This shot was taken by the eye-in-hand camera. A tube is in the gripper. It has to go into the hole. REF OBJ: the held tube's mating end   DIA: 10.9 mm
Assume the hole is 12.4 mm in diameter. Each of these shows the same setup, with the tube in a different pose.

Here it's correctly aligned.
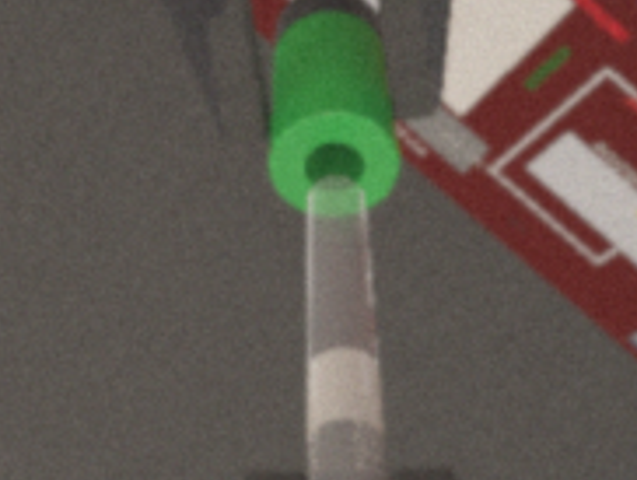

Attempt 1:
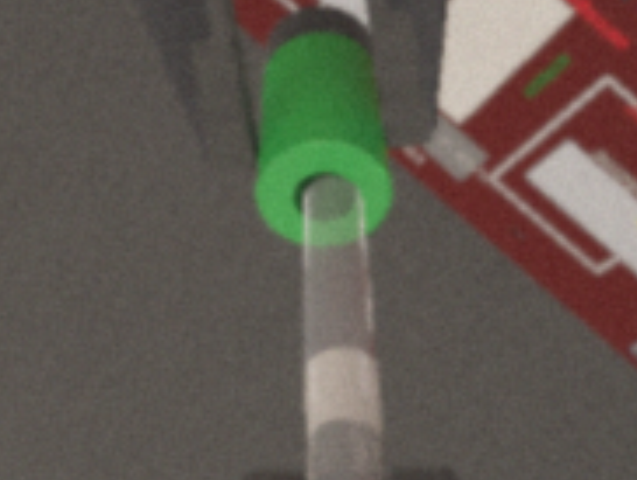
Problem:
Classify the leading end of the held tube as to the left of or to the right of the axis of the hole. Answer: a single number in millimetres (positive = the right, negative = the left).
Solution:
1.6
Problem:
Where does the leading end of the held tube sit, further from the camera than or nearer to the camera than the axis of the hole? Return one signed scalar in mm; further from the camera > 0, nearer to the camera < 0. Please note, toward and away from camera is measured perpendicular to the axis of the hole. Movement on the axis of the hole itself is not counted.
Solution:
-0.3
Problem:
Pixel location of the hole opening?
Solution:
(324, 197)
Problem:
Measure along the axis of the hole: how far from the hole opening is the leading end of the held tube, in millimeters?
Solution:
0.2 mm
